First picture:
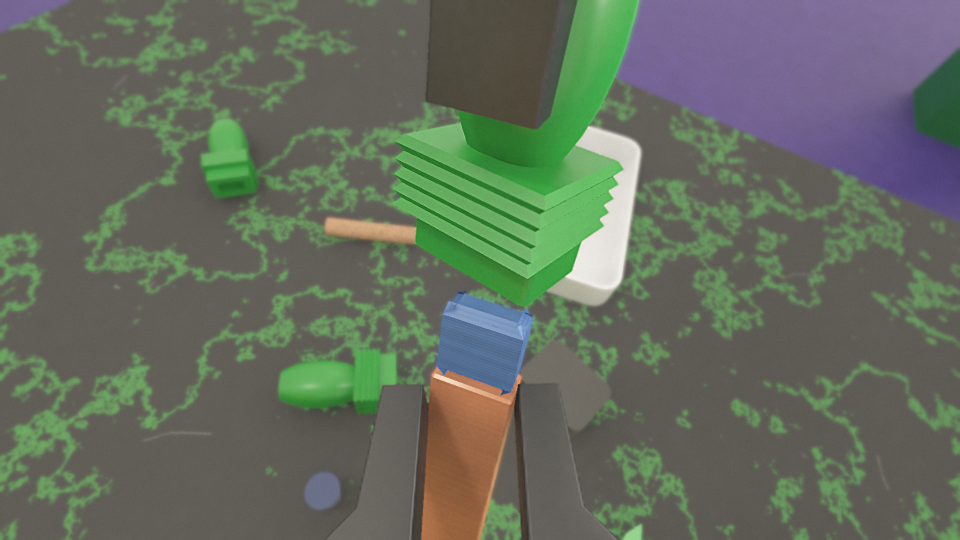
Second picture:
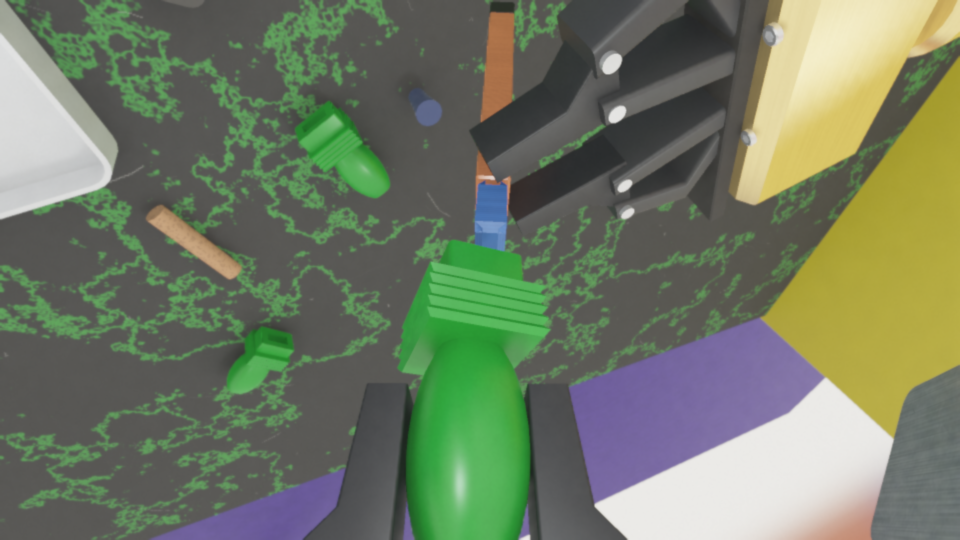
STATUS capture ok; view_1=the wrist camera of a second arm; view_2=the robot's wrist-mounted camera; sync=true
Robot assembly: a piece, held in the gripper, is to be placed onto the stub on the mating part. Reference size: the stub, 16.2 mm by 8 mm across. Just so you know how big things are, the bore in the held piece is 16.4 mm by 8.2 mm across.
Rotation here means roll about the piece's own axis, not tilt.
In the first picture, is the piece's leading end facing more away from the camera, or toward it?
Away

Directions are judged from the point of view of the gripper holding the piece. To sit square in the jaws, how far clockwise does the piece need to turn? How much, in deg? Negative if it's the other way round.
-19
